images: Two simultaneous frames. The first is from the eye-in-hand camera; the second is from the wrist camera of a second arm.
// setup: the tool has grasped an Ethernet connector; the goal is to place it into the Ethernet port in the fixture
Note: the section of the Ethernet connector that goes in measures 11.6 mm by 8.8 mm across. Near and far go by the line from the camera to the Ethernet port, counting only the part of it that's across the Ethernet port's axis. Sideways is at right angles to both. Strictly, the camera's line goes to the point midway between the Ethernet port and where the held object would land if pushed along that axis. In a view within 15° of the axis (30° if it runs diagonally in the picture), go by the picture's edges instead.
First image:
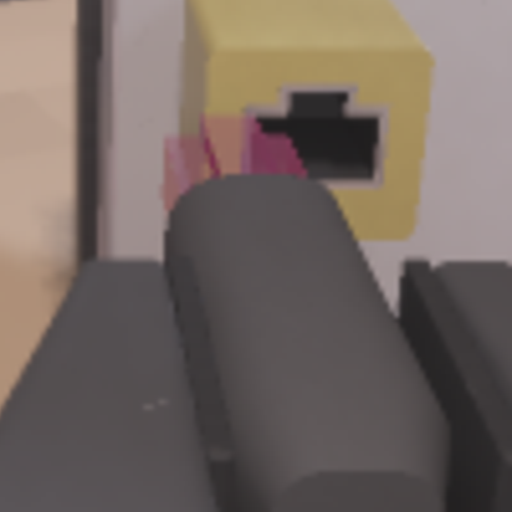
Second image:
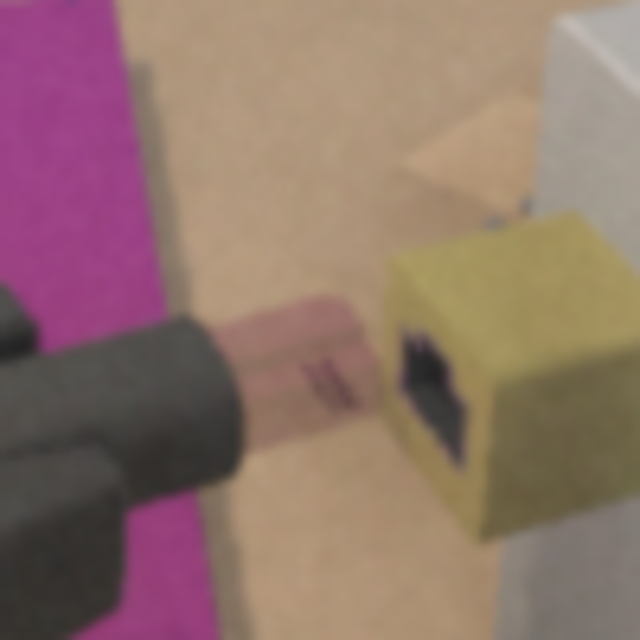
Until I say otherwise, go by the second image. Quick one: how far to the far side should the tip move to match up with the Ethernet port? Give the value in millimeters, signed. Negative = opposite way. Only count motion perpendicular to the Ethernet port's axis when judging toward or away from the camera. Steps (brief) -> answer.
The second image: tip at [353, 353], Ethernet port at [432, 398]
The first image: tip at [223, 165], Ethernet port at [313, 147]
Let g be the gap along the axis, d the offset away from the second image's camera, and s the offset downward in the second image
s ≈ -6.2 mm
In the second image it looks 6.3 mm out along the axis: 0.92 g + 0.39 d + 0.01 s = 6.3
In the first image it looks -8.4 mm across the axis (right is positive): -0.96 d + 0.29 s = -8.4
Solving: g = 4.0 mm, d = 6.9 mm
Answer: -6.9
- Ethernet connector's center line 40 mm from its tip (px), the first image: [317, 429]
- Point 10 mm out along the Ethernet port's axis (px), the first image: [335, 194]
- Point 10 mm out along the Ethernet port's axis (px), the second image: [338, 425]
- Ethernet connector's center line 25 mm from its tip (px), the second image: [117, 423]
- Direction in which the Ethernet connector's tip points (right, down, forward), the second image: [0.90, -0.19, 0.39]
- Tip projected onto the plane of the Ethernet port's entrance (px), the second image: [389, 343]
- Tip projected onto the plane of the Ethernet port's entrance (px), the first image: [218, 148]
